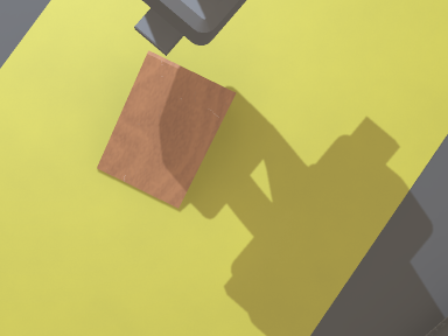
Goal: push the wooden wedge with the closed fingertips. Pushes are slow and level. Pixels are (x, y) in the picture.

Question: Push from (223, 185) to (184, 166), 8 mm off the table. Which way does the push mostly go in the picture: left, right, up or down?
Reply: left

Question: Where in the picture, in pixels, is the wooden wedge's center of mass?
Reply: (171, 117)

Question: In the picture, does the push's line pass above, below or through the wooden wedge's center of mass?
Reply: Below it

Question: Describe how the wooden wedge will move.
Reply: It slides, and turns clockwise by about 15° (seen from above).
